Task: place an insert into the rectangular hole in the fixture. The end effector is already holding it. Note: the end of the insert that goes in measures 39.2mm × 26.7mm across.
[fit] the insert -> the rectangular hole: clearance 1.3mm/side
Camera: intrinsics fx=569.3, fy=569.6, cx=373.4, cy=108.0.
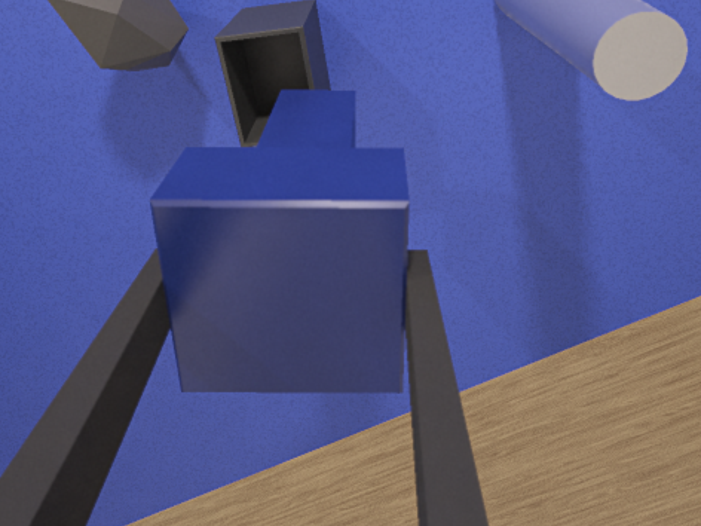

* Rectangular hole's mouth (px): [270, 90]
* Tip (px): [320, 139]
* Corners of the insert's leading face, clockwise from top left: [281, 89], [355, 90], [356, 185], [286, 185]
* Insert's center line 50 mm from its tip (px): [304, 213]
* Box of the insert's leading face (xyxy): [281, 89, 356, 185]
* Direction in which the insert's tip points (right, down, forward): [0.00, -0.38, 0.93]
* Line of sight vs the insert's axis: 25.9°
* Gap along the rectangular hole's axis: 10.7 mm
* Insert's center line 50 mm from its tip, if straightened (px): [305, 214]
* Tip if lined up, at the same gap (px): [265, 100]
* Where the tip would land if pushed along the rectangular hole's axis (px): [322, 127]

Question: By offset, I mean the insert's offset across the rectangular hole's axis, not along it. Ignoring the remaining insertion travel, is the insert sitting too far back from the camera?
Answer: Yes.

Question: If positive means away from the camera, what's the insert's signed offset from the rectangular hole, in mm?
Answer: +8.4 mm

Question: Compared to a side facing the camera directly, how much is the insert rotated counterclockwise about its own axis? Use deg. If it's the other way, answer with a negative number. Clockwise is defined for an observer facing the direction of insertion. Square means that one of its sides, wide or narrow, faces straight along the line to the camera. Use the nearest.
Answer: 12.2

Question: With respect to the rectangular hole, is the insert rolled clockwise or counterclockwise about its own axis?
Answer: Clockwise

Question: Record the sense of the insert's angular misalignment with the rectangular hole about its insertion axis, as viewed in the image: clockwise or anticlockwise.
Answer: clockwise
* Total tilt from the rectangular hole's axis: 0.3°
